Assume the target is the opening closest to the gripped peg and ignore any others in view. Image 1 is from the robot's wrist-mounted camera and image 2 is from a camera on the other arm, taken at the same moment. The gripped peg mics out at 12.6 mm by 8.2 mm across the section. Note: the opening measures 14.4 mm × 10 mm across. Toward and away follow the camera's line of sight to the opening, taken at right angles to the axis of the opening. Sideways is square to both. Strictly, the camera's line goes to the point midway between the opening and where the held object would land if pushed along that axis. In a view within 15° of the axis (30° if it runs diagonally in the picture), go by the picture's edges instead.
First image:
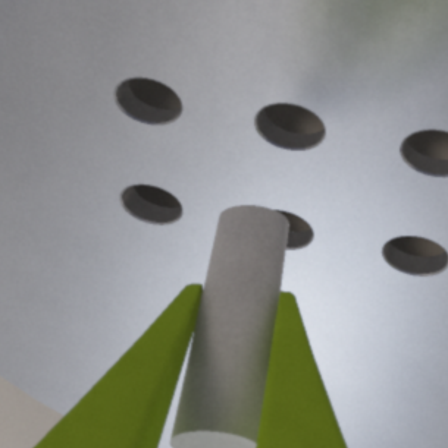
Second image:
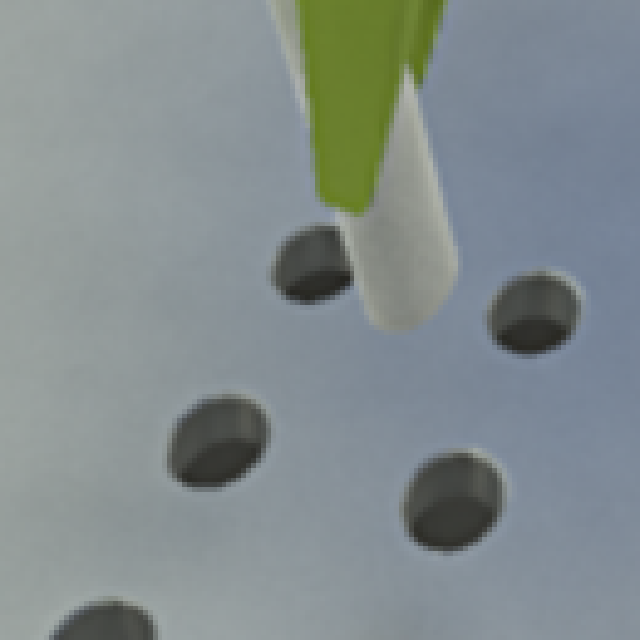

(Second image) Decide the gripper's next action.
Swing the gripped peg's back end 12° to the right and 6° further from the camera, pivoting on its tip. Shift the gripped peg 5.0 mm to the right and 1.1 mm nearer to the camera. Then slide it straight in.
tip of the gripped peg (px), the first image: (253, 221)
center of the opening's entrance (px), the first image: (289, 127)
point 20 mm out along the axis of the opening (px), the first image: (265, 174)
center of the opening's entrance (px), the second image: (454, 499)
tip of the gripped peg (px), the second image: (411, 282)
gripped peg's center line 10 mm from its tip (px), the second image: (389, 205)
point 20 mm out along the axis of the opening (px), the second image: (461, 357)
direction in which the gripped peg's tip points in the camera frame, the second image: [0.20, 0.60, 0.78]
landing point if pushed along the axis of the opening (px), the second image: (406, 489)
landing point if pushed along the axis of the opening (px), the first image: (289, 148)
